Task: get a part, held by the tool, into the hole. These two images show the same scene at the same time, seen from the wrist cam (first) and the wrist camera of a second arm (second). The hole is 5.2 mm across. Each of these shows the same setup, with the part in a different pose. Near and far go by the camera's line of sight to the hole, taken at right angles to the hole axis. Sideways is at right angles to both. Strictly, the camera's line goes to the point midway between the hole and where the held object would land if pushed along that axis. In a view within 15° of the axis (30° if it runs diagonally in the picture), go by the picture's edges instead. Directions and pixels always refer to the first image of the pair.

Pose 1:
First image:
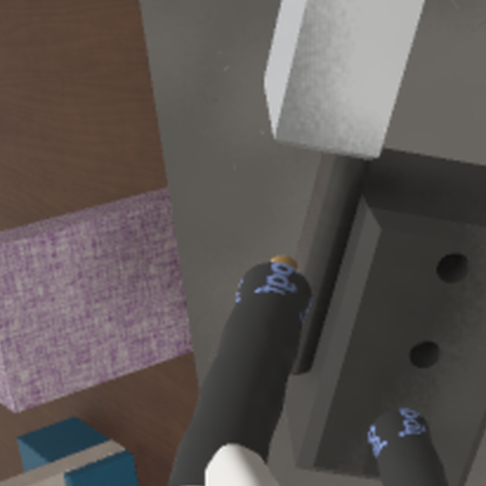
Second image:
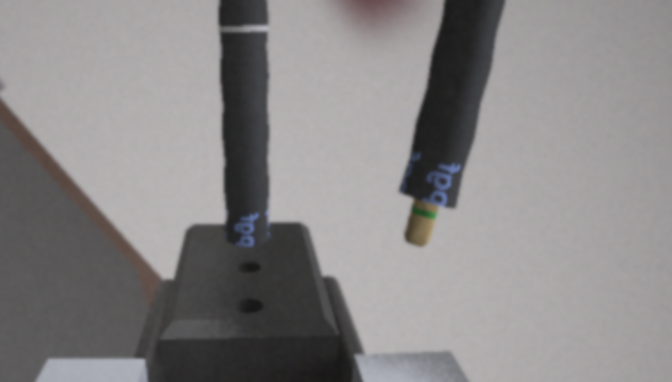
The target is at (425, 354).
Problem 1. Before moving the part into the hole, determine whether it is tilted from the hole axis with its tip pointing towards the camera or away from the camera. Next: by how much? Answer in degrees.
1.0° towards

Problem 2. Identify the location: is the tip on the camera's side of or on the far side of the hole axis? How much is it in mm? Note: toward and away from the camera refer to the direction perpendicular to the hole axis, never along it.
28.5 mm to the camera's side

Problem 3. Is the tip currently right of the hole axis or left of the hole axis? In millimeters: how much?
15.9 mm left

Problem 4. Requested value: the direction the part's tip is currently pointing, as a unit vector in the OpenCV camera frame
[0.23, -0.56, 0.80]

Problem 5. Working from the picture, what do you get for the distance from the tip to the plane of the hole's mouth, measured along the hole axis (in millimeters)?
11.9

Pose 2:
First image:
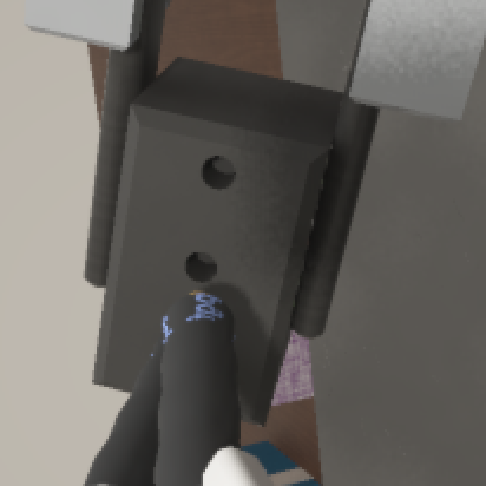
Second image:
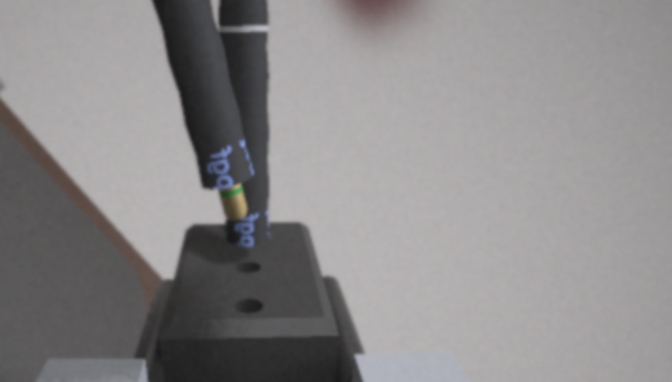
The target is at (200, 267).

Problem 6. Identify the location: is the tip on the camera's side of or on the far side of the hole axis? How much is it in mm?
0.1 mm to the far side

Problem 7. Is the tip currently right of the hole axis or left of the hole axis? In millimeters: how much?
2.1 mm right

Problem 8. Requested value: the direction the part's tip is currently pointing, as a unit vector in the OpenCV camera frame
[0.00, -0.47, 0.88]

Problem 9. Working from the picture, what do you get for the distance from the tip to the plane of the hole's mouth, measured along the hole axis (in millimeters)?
10.5
